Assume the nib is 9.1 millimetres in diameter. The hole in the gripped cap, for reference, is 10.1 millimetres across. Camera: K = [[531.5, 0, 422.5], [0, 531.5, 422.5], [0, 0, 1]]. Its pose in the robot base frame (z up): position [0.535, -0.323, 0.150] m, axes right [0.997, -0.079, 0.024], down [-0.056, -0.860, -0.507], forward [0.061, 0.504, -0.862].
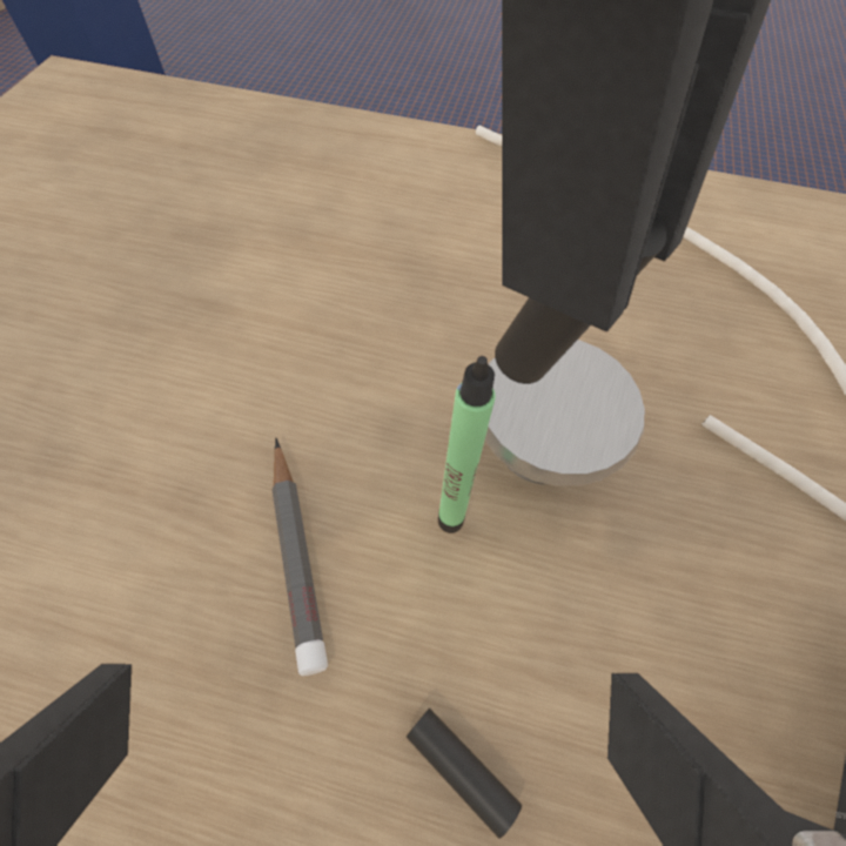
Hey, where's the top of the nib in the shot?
(482, 359)
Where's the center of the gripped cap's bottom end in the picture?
(520, 359)
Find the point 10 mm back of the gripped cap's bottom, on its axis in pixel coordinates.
(539, 335)
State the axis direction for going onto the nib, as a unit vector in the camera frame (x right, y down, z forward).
[-0.02, 0.51, 0.86]
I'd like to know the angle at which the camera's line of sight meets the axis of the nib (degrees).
38.0
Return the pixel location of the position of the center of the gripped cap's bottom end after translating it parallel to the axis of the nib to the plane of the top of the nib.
(511, 391)
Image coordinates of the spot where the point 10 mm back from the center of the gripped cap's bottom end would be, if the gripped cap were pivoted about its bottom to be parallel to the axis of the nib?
(529, 330)
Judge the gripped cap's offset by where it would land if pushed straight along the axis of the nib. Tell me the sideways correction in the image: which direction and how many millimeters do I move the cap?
Left, 8.8 mm
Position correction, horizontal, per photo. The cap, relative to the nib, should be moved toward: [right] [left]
Left
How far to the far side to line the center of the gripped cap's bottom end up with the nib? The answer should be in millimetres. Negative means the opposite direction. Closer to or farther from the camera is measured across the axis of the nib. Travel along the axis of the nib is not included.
7.5
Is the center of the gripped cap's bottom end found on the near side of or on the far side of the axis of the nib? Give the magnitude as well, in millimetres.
7.5 mm to the near side
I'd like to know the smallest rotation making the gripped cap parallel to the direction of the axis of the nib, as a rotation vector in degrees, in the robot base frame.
[-8, -11, 0]
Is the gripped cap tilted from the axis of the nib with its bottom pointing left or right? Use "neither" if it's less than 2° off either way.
Left
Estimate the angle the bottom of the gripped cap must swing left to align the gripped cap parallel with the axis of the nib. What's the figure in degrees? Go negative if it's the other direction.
-13.0
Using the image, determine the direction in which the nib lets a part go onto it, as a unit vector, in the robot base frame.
[0.00, 0.00, -1.00]
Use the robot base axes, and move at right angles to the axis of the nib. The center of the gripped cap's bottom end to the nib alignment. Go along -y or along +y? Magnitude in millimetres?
10.1 mm +y
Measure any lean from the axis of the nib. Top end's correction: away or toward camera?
away
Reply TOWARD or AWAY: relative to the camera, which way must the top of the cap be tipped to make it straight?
AWAY
